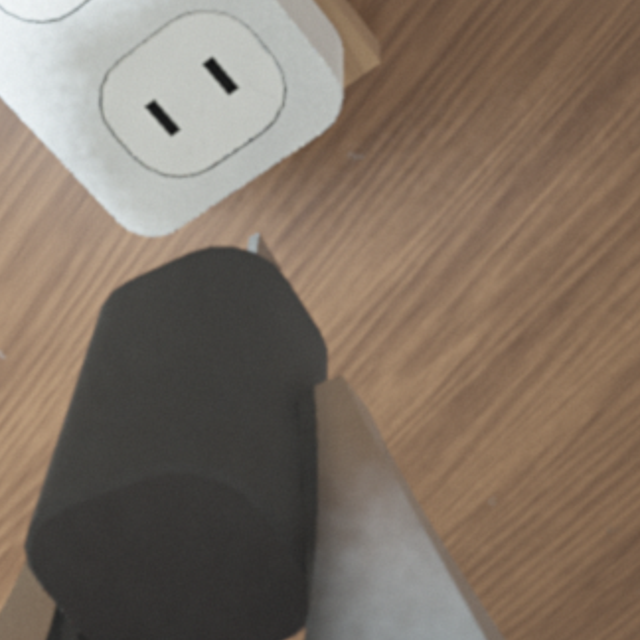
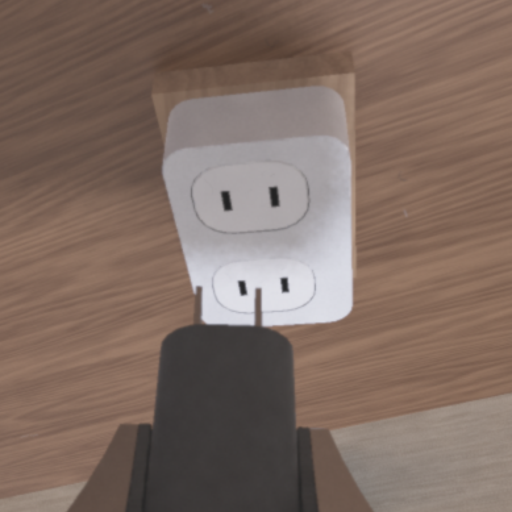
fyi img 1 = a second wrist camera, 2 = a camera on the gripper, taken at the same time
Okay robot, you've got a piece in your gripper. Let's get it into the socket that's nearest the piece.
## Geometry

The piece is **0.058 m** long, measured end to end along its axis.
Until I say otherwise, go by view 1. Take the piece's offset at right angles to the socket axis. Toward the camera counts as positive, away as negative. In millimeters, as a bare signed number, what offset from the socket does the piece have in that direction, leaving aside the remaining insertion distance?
-5

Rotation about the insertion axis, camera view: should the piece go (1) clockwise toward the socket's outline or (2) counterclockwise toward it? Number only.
2

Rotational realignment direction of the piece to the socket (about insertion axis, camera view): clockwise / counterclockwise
counterclockwise

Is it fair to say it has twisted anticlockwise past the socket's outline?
No

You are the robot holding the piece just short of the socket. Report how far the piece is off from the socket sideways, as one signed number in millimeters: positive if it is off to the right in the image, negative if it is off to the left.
+11 mm

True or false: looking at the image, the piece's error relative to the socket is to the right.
True
